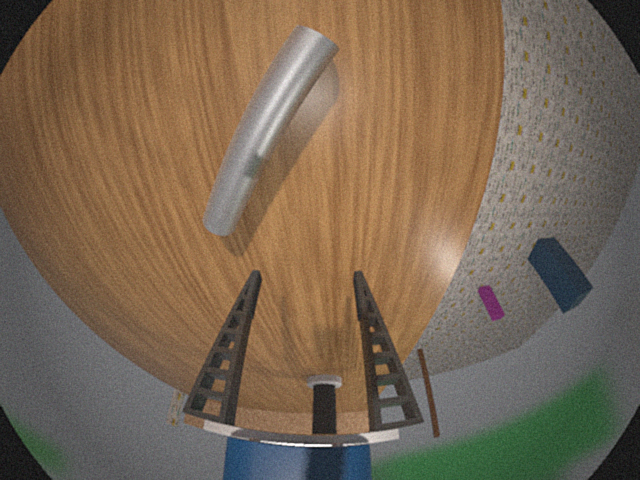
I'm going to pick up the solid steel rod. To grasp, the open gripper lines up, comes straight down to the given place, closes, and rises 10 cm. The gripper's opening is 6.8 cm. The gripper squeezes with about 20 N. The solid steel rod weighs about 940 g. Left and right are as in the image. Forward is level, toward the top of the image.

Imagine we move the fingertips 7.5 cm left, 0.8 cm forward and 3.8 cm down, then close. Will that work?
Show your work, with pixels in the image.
Open fingertips: (192, 234) and (260, 234)
Their height above the table: 1.9 cm
Way in: clear.
The fingers overlap it by 0.6 cm from their tips.
They only catch its edge, so the first finger pushes it aside.
Answer: No.
